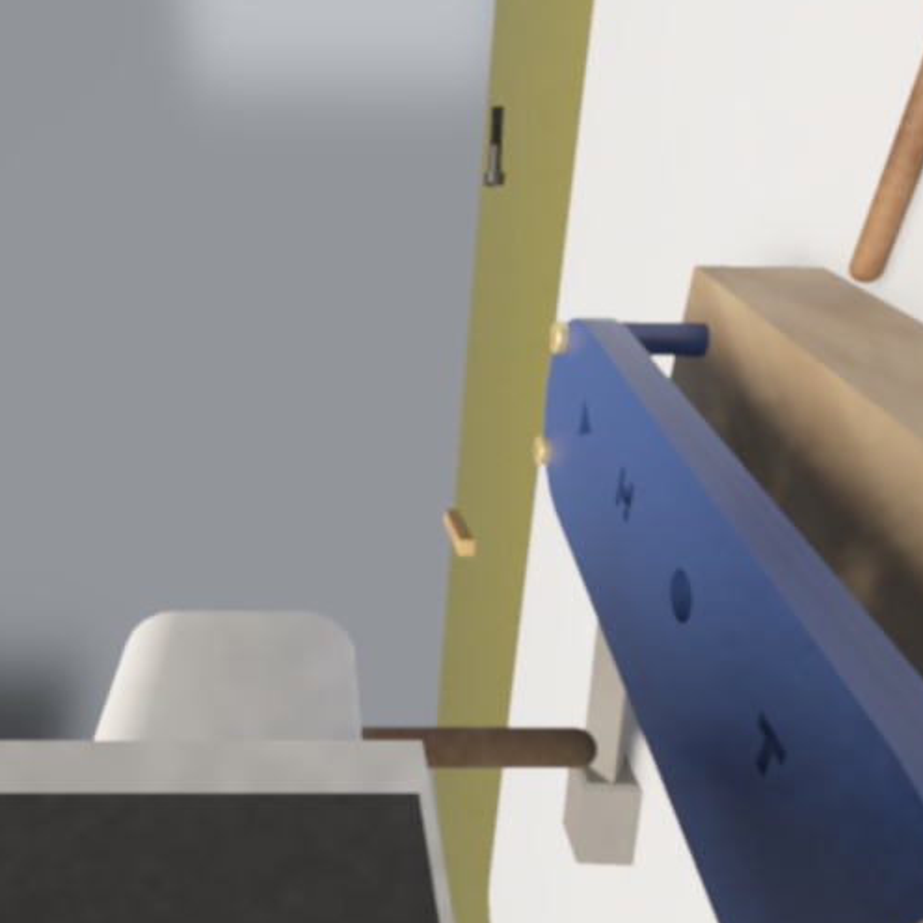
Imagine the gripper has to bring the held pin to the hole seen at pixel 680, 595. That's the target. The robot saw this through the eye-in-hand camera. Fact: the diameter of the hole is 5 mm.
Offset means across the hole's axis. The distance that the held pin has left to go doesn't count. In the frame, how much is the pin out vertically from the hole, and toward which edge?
14.8 mm, toward the bottom edge
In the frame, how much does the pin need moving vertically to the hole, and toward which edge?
14.8 mm, toward the top edge
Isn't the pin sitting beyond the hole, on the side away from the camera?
Yes
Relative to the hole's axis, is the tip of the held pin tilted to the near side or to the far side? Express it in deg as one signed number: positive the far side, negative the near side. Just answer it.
2
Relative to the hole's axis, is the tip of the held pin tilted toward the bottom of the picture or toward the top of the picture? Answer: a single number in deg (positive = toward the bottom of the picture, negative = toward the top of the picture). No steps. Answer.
-2
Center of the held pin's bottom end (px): [596, 747]
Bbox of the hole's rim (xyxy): [670, 568, 691, 623]
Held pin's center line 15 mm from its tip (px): [456, 747]
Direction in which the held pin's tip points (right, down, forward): [1.00, 0.00, 0.00]
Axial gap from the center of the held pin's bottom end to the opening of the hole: 4.0 mm
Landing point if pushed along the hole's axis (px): [634, 748]
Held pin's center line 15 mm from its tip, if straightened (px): [455, 742]
